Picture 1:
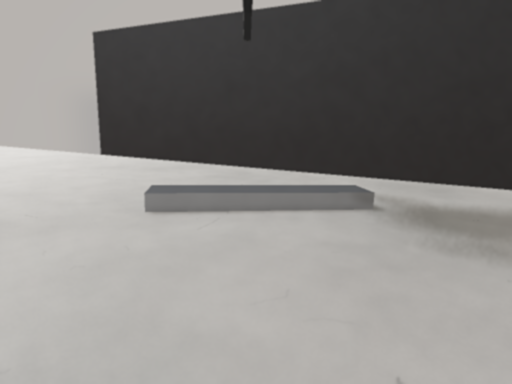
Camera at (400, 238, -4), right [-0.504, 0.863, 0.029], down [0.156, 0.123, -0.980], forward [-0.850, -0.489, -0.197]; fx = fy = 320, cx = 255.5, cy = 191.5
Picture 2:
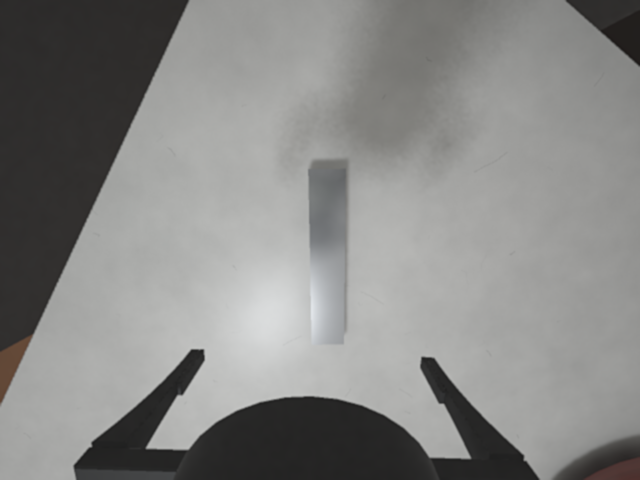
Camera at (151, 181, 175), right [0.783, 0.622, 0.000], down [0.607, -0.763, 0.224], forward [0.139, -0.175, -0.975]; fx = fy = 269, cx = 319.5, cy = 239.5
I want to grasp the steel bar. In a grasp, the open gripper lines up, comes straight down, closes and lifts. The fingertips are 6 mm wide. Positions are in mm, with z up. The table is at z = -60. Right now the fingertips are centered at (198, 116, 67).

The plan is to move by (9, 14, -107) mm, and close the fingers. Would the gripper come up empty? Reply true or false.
true

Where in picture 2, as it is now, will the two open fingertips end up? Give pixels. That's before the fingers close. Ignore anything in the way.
(276, 267) and (393, 272)

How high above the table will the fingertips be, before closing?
20 mm
